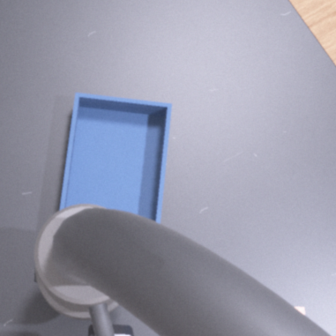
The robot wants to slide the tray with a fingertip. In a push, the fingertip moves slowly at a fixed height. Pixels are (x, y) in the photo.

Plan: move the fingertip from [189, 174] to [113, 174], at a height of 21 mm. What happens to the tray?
It slides along with almost no turn.
